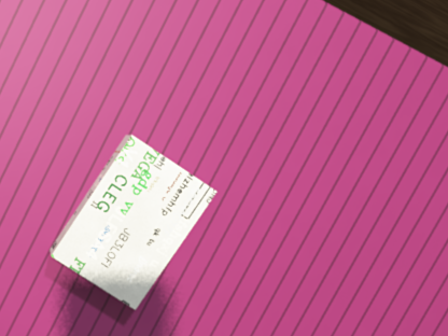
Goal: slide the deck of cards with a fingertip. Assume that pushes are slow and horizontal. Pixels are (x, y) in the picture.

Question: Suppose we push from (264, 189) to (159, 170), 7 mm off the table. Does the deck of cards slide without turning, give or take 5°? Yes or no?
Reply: No
